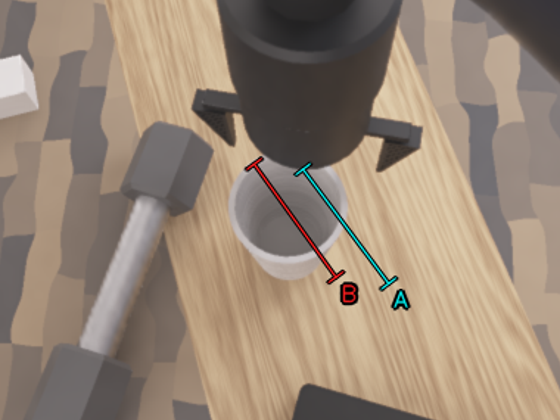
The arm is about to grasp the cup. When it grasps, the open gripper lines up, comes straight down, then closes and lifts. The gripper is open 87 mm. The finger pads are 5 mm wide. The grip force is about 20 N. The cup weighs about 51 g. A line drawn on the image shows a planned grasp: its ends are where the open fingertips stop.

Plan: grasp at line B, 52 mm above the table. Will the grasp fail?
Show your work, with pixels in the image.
Open fingertips: (254, 164) and (335, 277)
Way in: clear.
The fingers overlap it by 31 mm from their tips.
Width at the pads: 67 mm
Once gripped, the pads press on it head-on.
Weight: about 51 g
Center of mass: (288, 227), 4 mm horizontally from the middle of where it's gripped
The pads can hold that.
Answer: No
